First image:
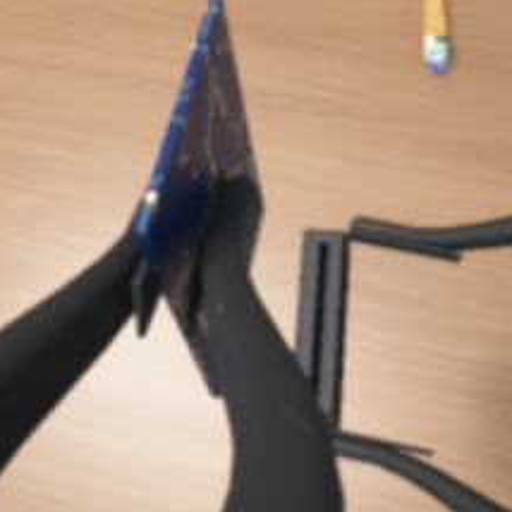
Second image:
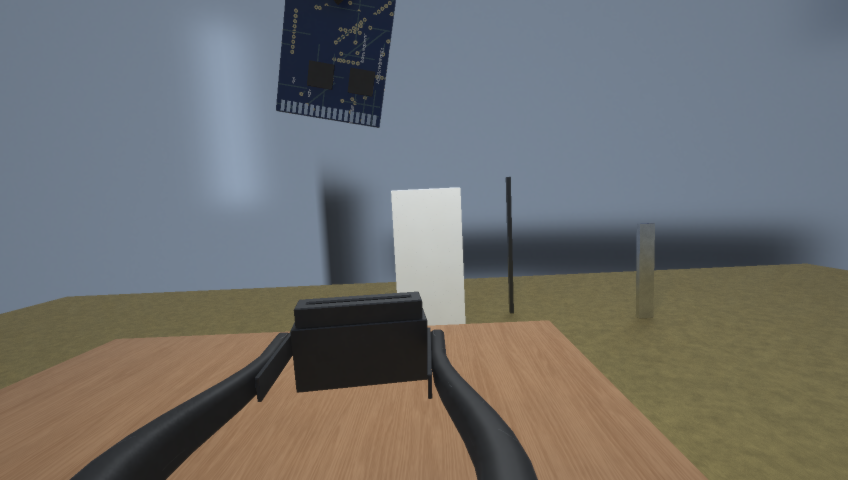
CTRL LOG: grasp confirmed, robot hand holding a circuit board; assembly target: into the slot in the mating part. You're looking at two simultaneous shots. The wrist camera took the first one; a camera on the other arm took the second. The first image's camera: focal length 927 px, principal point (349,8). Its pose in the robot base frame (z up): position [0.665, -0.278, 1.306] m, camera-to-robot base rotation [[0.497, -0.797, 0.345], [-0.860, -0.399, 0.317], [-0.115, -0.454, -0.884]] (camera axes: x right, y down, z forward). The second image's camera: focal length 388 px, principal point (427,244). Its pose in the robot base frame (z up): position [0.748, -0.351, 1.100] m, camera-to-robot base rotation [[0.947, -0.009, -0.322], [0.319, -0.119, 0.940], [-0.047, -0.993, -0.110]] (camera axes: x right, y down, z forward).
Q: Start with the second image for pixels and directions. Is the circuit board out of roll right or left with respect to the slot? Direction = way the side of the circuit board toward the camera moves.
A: left
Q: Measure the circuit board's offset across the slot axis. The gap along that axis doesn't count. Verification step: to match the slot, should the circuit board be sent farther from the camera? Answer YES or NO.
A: NO
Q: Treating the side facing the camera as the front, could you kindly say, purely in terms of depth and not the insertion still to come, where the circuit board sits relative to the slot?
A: Behind it
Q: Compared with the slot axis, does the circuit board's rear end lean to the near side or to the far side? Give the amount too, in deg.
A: 0°
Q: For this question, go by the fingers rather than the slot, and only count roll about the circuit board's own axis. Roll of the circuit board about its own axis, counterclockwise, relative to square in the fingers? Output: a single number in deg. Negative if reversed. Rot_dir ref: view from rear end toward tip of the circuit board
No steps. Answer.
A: -9
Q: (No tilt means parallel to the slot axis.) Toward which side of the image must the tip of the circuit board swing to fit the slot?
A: Right
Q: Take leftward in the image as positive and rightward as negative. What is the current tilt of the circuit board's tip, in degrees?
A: 10°
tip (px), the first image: (240,298)
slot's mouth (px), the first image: (319,317)
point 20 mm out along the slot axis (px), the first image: (316,302)
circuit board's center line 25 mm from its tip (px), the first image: (223,243)
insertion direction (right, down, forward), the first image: [0.01, 0.46, 0.89]
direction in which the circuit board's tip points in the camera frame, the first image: [0.02, 0.61, 0.79]
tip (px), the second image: (328,119)
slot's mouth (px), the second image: (359,299)
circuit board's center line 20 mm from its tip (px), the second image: (334,60)
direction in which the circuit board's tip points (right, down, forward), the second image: [-0.15, 0.97, 0.17]
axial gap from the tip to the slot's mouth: 63.5 mm
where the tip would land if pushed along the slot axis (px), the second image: (340,290)
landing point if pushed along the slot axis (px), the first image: (269,345)
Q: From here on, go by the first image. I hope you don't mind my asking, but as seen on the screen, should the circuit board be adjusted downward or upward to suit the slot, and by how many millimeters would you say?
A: Upward, 6.8 mm
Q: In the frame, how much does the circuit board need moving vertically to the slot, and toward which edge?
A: 6.8 mm, toward the top edge
